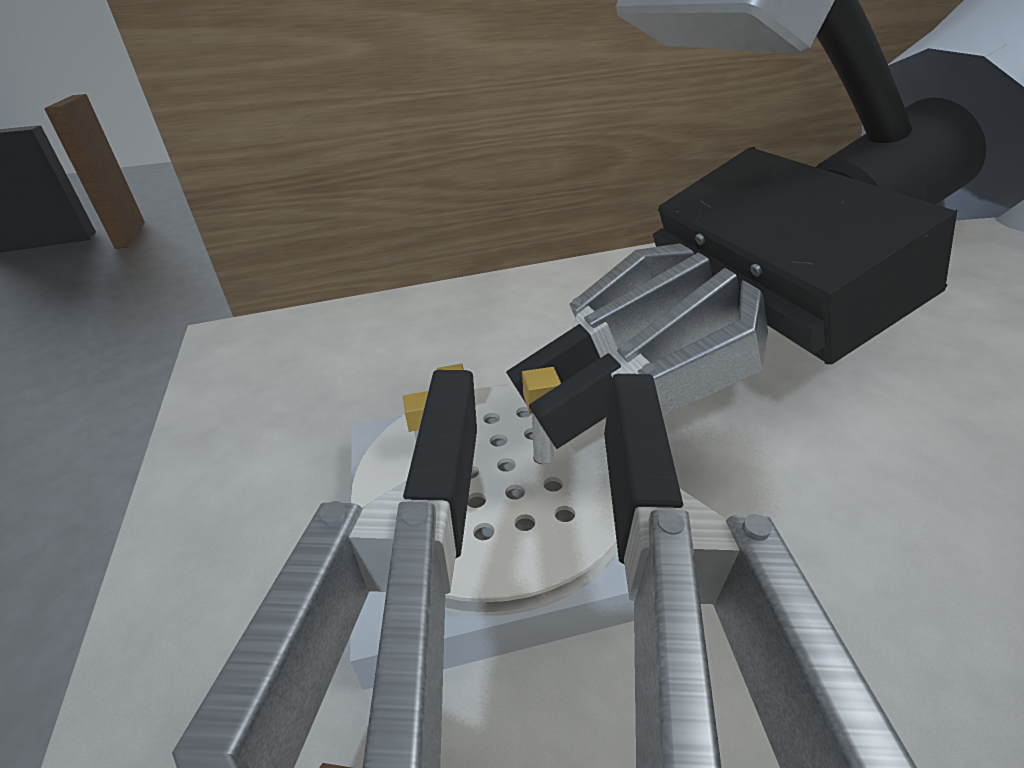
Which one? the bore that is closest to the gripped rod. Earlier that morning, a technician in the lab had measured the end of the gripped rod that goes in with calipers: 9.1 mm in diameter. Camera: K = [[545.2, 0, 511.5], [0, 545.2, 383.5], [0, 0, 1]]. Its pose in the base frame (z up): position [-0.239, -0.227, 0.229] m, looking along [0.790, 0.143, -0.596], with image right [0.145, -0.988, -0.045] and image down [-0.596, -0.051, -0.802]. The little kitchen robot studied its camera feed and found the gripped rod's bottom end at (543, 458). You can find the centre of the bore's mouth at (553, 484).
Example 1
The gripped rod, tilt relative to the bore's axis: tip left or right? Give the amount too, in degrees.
Right, 1°
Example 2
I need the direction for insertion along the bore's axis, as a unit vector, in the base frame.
[0.00, 0.00, -1.00]
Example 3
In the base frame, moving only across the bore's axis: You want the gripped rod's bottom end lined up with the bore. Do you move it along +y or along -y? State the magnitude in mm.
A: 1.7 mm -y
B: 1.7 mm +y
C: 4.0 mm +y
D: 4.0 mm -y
D
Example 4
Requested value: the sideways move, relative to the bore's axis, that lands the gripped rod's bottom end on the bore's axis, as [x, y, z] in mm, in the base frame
[2.1, -4.0, 0.0]
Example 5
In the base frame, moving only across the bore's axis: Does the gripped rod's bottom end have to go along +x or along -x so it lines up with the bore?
+x
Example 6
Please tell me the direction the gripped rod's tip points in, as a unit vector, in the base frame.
[-0.02, -0.01, -1.00]
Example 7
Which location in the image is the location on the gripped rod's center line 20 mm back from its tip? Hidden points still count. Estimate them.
(542, 424)
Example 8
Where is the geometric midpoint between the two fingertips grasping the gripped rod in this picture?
(530, 409)
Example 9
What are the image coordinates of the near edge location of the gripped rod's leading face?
(543, 463)
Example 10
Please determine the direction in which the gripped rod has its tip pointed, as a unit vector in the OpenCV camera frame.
[0.05, 0.81, 0.58]
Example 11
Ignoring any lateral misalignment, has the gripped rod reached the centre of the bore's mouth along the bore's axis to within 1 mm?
No
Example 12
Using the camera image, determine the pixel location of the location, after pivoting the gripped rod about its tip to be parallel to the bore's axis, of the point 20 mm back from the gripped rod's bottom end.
(543, 424)
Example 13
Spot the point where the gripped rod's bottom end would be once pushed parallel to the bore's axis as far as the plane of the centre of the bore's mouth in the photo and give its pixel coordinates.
(544, 486)
